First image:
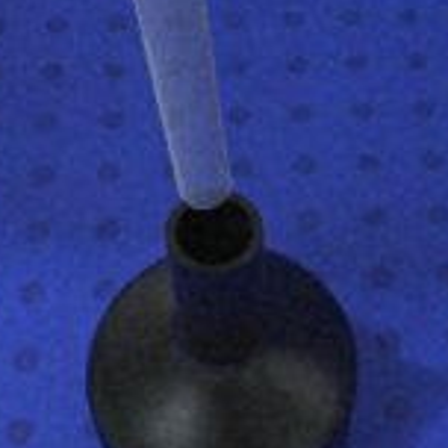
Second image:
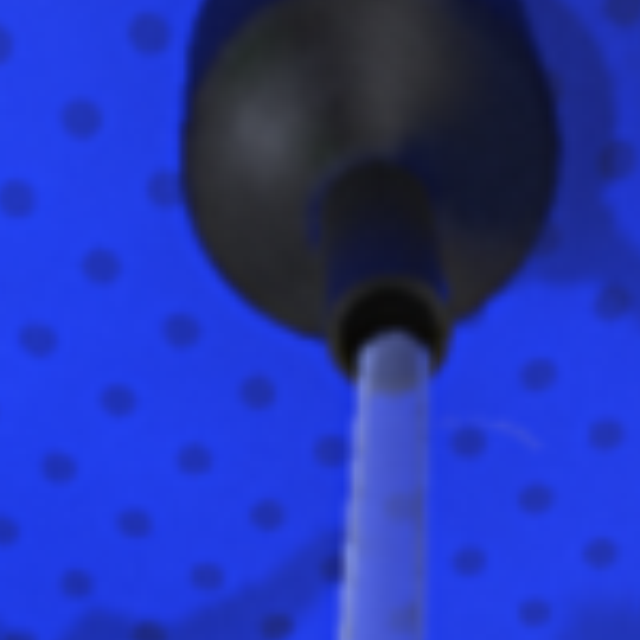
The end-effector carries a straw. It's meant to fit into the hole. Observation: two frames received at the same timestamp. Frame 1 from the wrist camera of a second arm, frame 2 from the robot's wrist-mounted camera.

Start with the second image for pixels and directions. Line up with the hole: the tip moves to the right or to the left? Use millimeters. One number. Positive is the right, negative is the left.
-0.3

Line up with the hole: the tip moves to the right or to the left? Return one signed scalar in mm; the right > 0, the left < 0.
-0.3

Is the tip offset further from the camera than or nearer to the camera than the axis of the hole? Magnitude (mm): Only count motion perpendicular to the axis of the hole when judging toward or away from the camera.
nearer, 1.4 mm

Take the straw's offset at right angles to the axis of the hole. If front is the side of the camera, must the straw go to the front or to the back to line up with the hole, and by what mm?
To the back, 1.4 mm.
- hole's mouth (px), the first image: (214, 230)
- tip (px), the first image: (205, 185)
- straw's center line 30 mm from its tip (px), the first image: (179, 52)
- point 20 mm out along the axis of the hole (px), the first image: (208, 150)
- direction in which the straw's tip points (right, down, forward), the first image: [-0.02, 0.54, 0.84]
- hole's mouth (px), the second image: (389, 335)
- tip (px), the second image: (395, 366)
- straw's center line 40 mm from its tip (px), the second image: (384, 578)
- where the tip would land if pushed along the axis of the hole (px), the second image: (390, 323)
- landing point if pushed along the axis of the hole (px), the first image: (208, 223)

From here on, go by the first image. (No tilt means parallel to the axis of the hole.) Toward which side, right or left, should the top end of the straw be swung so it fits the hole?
right

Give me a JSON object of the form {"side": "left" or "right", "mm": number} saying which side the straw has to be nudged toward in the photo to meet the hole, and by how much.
{"side": "right", "mm": 0.8}

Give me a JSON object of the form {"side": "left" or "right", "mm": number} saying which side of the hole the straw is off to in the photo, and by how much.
{"side": "left", "mm": 0.8}
